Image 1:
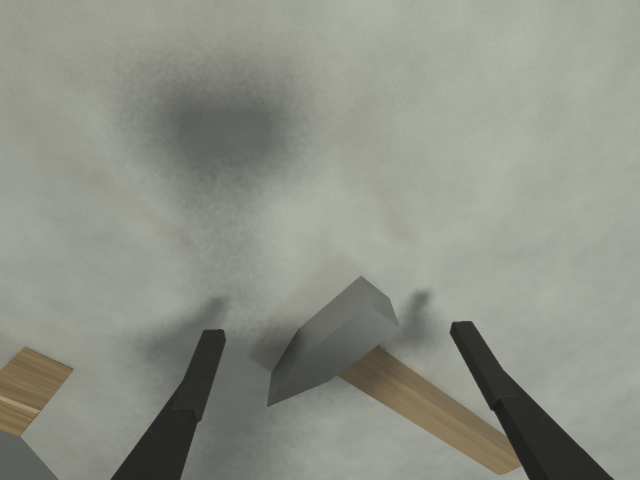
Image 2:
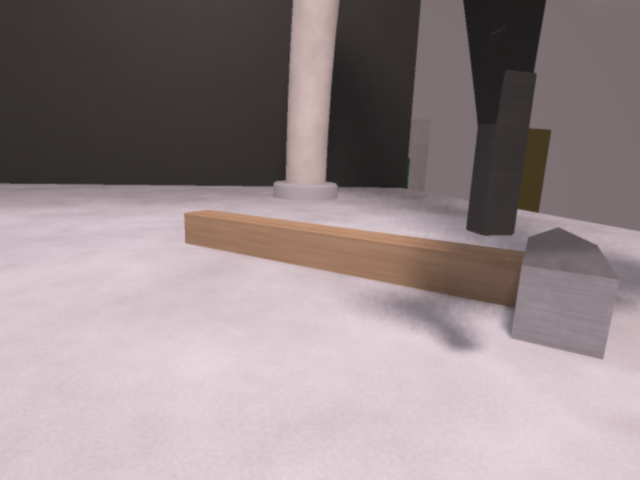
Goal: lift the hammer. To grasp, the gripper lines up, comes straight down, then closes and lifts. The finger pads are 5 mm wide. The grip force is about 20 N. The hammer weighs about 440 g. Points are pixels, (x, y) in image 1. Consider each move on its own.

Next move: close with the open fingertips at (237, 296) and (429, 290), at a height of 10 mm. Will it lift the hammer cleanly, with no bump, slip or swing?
No.

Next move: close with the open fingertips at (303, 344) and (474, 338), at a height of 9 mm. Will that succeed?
No.
